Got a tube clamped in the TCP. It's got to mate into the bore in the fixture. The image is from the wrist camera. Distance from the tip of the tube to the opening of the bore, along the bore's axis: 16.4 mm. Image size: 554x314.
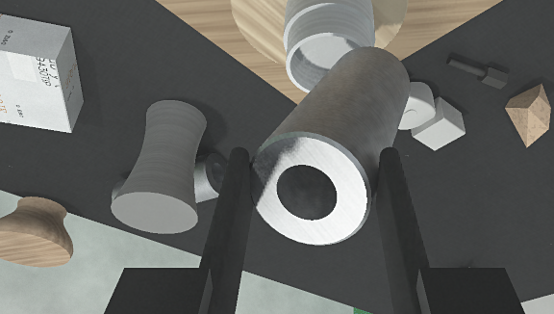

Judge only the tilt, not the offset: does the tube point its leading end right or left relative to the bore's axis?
right
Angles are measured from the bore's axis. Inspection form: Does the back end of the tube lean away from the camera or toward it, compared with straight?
The back end leans 28.4° toward the camera.
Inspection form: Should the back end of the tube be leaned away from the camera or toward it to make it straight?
The back end should be leaned 28.4° away from the camera.
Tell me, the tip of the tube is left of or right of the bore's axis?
right
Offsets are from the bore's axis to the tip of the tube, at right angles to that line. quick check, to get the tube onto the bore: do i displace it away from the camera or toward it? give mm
away from the camera, 2.9 mm
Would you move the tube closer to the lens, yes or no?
No
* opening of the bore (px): (329,67)
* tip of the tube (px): (369,86)
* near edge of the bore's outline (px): (326,36)
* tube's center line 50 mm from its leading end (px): (342,132)
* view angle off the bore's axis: 43.6°
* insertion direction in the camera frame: [0.01, -0.81, 0.59]
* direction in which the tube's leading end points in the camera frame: [0.28, -0.43, 0.86]
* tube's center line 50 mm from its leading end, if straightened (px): (376,186)
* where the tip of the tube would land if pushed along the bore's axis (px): (367,60)
